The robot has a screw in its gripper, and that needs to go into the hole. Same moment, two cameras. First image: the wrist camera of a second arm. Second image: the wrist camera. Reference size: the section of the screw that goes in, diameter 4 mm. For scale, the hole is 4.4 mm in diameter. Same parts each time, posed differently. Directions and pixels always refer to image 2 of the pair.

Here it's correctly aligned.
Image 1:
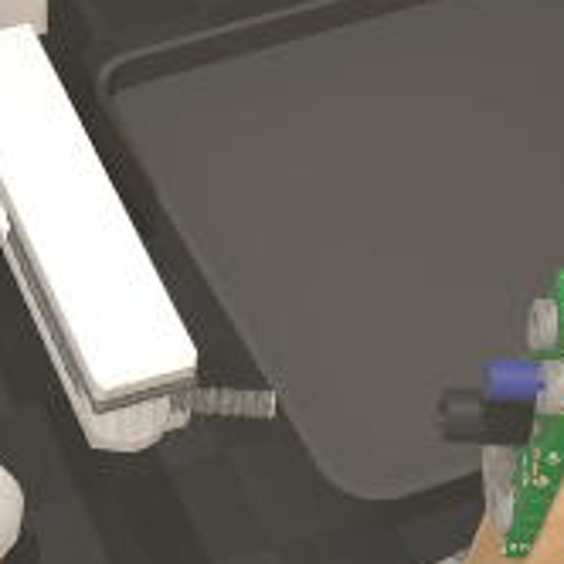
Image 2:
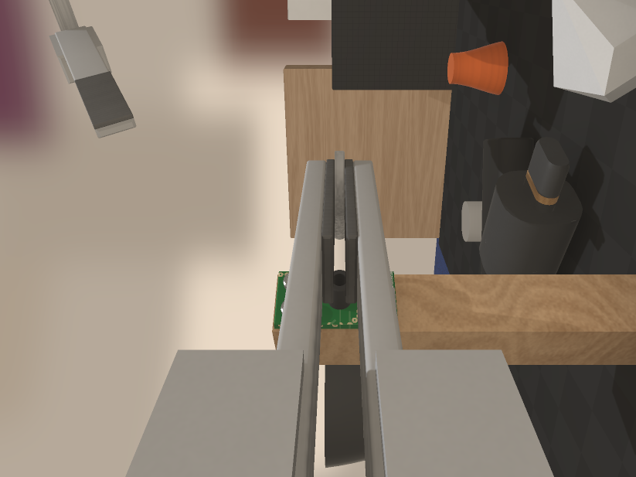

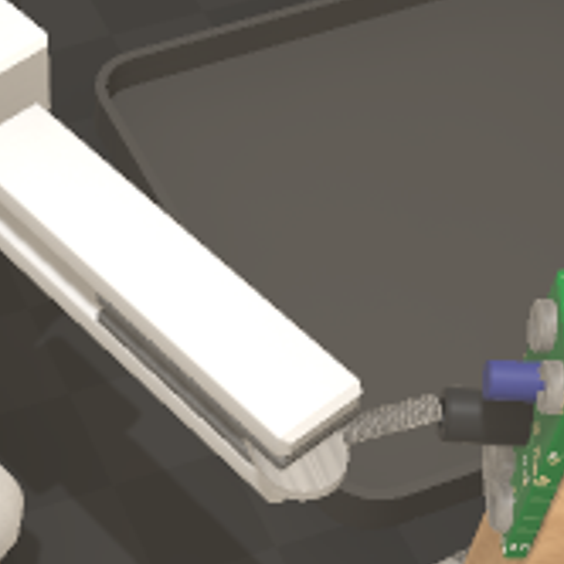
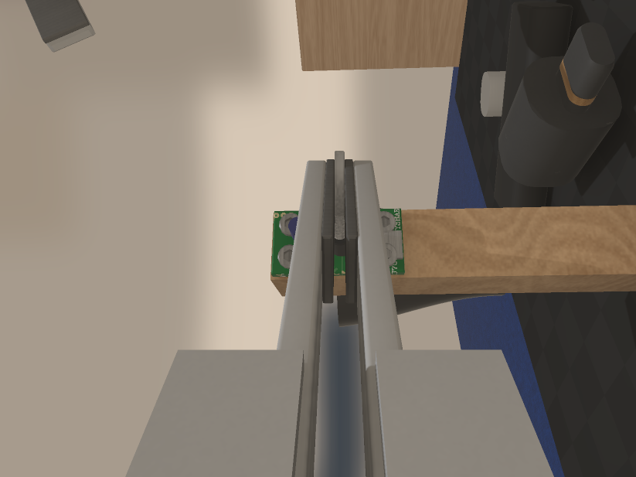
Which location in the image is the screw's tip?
(339, 234)

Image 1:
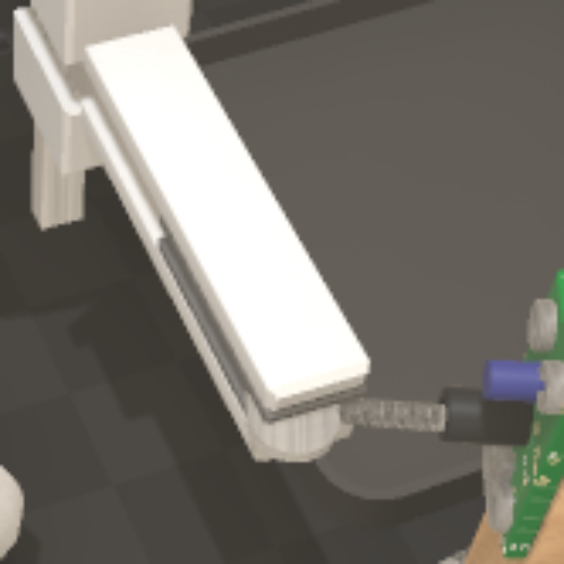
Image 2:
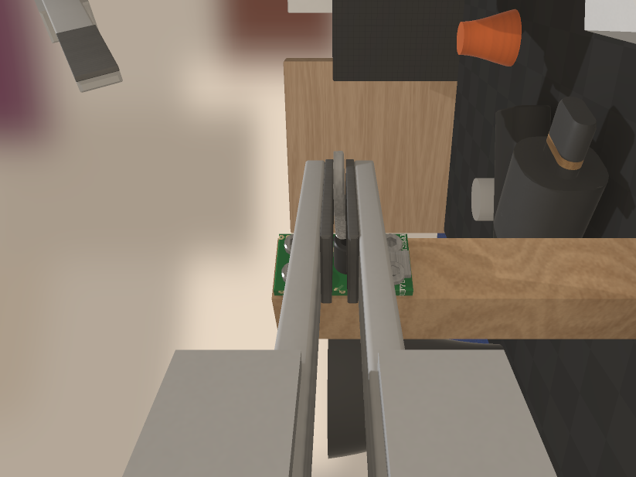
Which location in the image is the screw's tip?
(342, 233)
